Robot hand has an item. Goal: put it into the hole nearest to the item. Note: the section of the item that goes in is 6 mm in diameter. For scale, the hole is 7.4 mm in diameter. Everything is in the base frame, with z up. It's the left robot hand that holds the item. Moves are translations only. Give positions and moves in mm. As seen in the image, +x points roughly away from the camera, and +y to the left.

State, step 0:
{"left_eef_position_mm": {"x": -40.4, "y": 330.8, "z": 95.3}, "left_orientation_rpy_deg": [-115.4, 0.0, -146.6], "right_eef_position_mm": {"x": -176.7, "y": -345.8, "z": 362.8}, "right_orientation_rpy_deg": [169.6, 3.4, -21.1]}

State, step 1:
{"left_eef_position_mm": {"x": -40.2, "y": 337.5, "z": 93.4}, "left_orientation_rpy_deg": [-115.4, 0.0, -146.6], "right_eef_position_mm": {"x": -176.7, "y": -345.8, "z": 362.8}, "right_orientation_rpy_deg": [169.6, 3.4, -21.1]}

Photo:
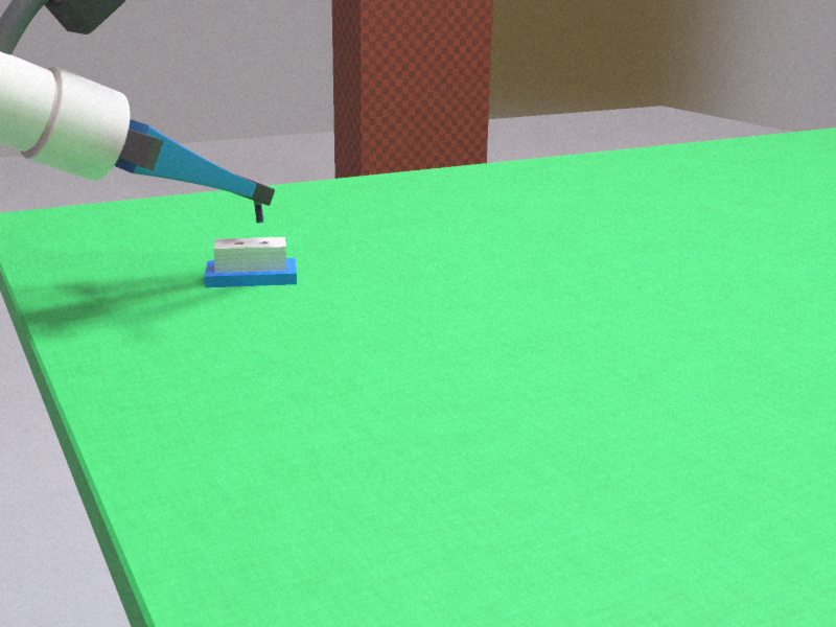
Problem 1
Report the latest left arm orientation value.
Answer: [-115.4, 0.0, -146.6]
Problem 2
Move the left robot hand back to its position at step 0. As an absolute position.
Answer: {"x": -40.4, "y": 330.8, "z": 95.3}
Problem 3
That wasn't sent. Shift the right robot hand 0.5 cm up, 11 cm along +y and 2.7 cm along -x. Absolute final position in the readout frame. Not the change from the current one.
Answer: {"x": -203.7, "y": -235.8, "z": 367.8}
